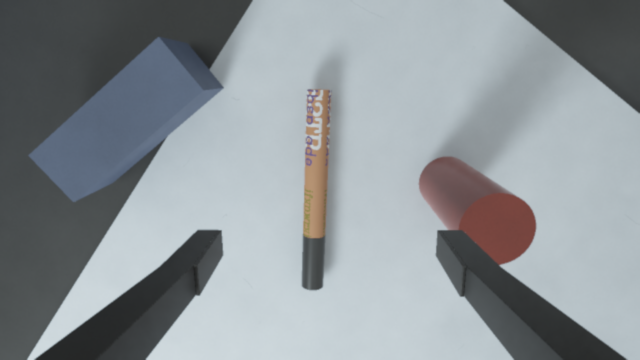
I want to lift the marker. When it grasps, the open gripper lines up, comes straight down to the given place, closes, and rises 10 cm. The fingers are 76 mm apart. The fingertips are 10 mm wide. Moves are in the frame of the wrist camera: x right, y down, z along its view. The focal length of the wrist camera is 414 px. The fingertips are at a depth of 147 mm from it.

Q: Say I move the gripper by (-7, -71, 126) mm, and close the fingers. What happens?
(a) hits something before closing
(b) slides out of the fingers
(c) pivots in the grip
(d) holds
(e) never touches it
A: d
